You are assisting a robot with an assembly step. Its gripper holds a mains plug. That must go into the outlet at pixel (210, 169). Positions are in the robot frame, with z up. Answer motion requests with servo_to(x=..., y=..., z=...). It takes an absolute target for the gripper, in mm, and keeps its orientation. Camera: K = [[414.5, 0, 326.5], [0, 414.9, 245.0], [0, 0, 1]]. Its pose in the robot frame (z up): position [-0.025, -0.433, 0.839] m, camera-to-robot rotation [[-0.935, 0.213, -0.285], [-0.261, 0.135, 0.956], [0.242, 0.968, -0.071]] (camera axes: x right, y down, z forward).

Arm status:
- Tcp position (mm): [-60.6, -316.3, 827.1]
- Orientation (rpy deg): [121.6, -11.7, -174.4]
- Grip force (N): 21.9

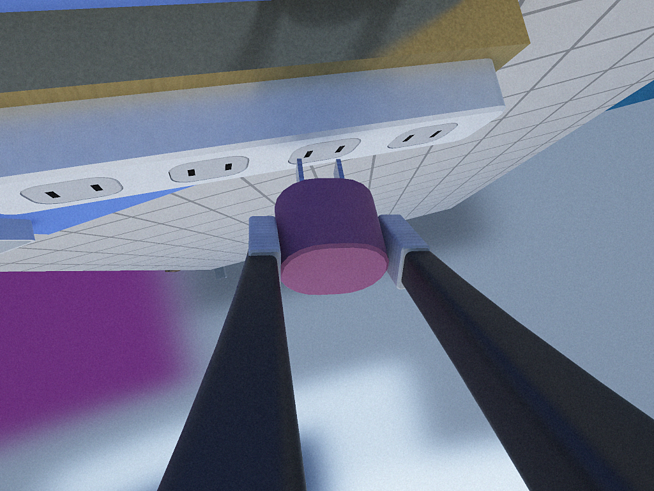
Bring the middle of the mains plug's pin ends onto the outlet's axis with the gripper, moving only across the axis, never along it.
servo_to(x=-27.9, y=-298.0, z=827.1)
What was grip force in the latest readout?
21.9 N
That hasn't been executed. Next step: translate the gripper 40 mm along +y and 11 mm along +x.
servo_to(x=-49.6, y=-276.3, z=827.1)
